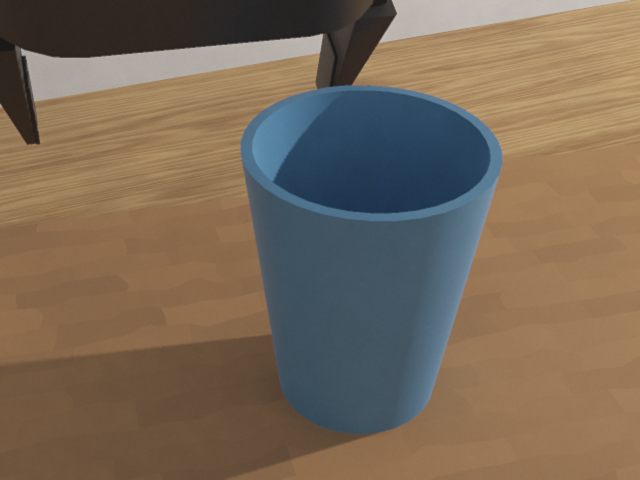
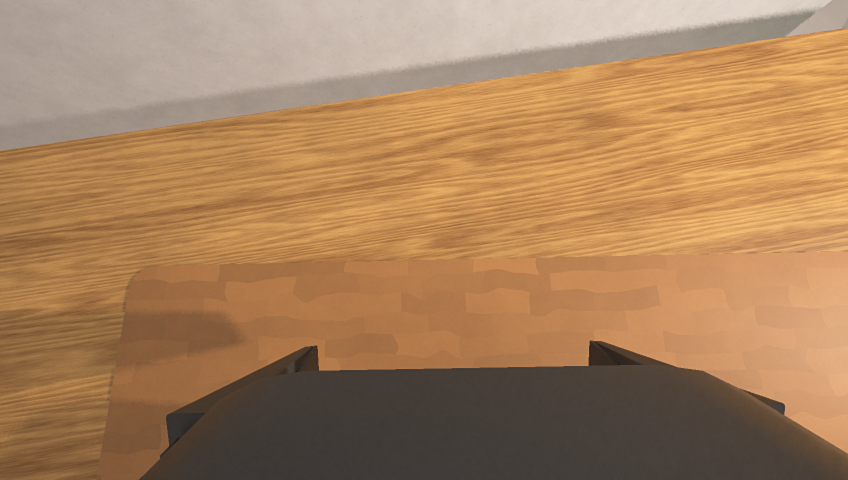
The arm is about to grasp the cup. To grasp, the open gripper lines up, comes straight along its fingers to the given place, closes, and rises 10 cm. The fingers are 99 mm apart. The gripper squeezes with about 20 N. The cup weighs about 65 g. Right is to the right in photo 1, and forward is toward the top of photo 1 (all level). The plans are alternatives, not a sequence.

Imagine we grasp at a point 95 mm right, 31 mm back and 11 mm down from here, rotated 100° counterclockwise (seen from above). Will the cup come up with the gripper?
No.

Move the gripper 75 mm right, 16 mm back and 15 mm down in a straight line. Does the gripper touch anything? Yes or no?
Yes

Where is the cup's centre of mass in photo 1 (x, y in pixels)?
[362, 276]

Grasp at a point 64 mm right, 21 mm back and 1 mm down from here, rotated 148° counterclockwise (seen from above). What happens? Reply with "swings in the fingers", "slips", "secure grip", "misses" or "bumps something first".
slips

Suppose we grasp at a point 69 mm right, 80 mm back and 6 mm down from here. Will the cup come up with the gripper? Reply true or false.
false

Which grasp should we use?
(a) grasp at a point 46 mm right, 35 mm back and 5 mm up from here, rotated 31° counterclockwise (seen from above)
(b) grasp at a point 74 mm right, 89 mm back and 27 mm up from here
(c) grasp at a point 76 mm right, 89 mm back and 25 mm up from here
(a)

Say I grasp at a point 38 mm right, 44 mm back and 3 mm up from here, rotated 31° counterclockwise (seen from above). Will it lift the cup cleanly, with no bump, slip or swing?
Yes.

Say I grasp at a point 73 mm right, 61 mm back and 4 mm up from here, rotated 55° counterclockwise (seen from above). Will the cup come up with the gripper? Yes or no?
Yes

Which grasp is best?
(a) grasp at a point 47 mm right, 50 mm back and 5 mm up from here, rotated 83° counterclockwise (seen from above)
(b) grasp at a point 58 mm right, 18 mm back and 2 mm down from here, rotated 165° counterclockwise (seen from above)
(a)

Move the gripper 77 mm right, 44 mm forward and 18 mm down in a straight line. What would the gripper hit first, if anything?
Nothing

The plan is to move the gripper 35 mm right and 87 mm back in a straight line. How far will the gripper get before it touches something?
About 13 mm

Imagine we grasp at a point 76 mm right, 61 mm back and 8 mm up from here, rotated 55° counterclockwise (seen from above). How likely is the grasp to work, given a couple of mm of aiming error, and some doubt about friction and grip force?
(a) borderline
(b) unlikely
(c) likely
c
